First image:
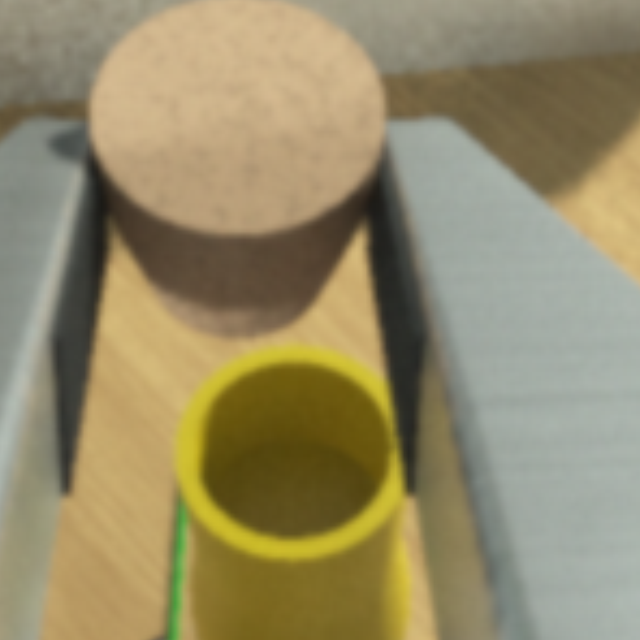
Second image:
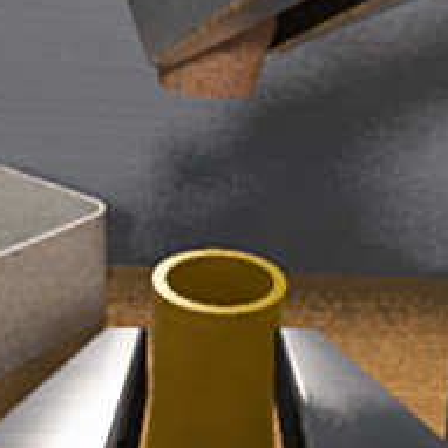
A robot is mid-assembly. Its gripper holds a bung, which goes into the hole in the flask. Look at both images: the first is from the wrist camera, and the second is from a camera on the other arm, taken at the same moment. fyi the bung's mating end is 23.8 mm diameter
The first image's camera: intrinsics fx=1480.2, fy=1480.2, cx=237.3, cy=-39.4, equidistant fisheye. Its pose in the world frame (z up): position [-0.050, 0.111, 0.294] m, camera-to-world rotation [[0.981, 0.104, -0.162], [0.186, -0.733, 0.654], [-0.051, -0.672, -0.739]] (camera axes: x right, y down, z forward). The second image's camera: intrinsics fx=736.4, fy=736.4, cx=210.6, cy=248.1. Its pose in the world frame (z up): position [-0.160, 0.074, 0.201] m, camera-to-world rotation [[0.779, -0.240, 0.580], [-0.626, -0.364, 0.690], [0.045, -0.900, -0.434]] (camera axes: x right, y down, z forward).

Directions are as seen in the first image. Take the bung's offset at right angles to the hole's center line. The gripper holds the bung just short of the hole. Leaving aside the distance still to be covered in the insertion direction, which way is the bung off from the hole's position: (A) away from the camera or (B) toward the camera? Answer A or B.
A
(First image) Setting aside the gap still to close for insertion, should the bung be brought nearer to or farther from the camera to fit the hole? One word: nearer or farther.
nearer
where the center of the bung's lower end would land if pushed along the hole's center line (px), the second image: [198, 282]
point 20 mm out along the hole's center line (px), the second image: [224, 194]
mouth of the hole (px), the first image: [293, 448]
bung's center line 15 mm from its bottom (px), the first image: [237, 173]
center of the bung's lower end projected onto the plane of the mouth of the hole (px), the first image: [255, 433]
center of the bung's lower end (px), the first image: [237, 258]
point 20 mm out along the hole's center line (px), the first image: [289, 377]
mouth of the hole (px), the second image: [219, 279]
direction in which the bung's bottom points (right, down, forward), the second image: [-0.08, 0.91, 0.40]
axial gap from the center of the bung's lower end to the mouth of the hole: 42.9 mm
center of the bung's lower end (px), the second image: [207, 86]
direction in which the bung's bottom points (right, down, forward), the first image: [0.00, 0.67, 0.74]
